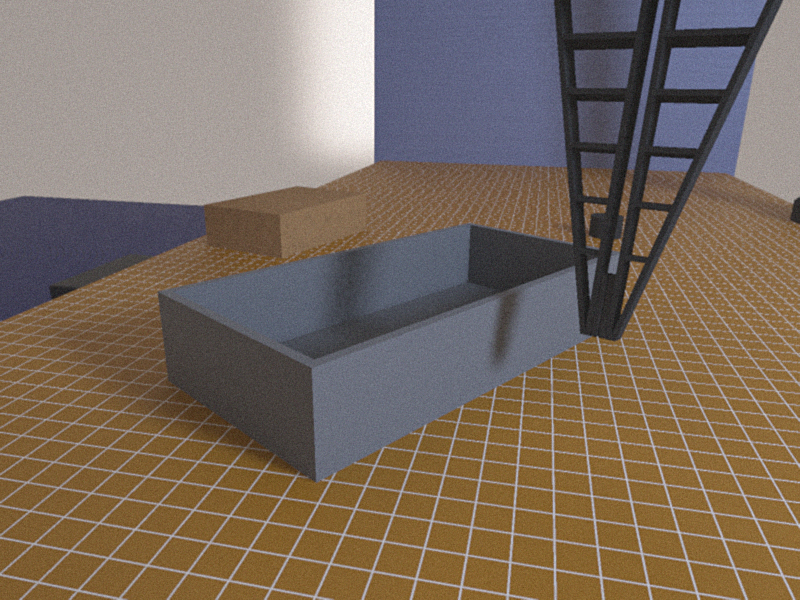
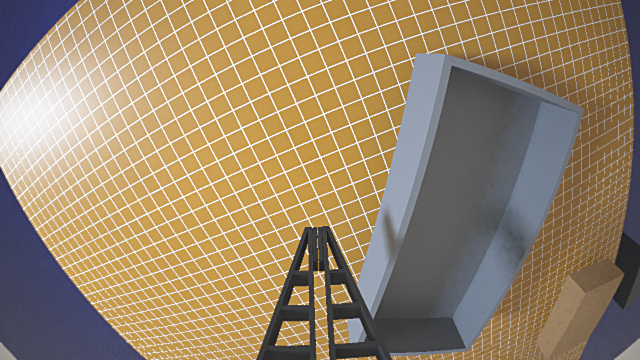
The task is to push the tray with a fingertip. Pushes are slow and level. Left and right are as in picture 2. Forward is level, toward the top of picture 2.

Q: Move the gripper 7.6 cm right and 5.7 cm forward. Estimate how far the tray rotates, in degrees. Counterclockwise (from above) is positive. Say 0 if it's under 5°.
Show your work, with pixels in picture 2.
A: The push goes from (317, 232) to (478, 121).
In picture 2, it goes mostly right.
The center of mass is at (453, 229). Projected to the push's height, it's at (466, 247).
The push's line passes above the center of mass.
Pushing right, above the center of mass, turns it clockwise.
Answer: -17
